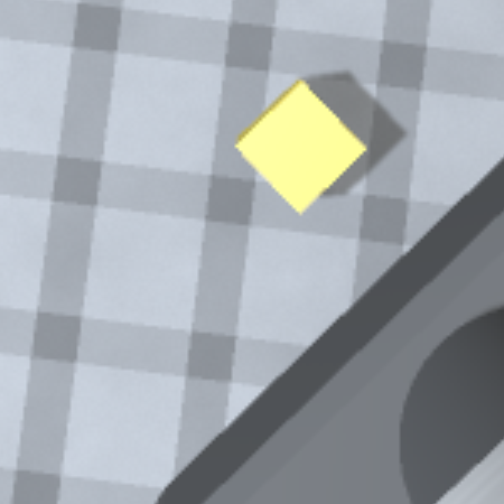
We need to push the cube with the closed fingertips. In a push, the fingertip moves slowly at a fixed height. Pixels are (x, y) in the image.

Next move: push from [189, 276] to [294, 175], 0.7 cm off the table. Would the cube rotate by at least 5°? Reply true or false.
true
